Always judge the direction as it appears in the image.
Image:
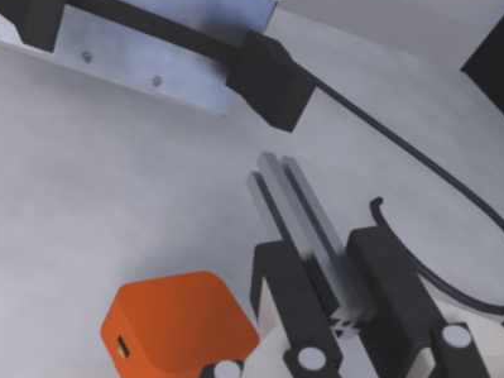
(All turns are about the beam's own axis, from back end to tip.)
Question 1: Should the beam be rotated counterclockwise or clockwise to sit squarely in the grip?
Counterclockwise
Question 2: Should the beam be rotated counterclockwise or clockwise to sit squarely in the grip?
Counterclockwise
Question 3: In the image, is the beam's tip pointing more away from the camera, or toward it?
Away
